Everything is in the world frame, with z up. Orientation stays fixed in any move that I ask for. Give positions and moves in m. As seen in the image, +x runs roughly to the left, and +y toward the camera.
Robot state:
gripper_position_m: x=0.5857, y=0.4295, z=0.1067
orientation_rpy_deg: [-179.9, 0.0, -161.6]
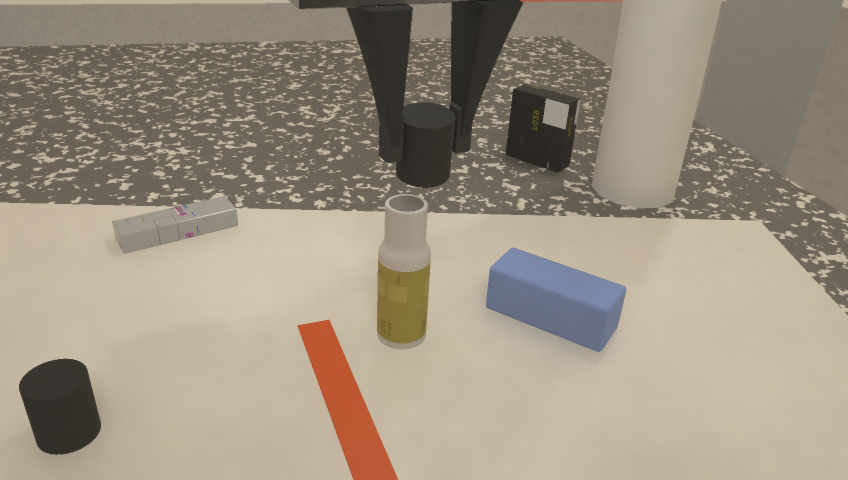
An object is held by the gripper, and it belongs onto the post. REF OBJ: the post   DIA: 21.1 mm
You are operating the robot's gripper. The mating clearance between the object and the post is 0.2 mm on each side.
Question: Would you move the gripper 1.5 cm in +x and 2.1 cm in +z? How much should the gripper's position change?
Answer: x=0.0150, y=0.0000, z=0.0210
